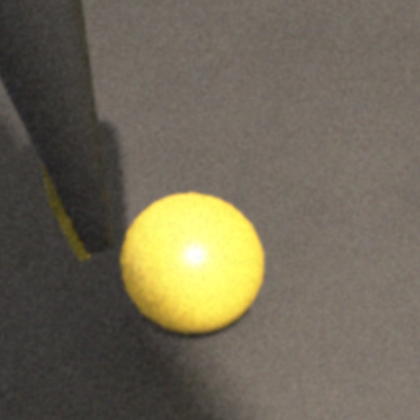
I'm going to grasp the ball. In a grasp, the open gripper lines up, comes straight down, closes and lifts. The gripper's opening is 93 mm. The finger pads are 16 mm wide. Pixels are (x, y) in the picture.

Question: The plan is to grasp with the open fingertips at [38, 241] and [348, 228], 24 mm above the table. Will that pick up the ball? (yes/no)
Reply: yes
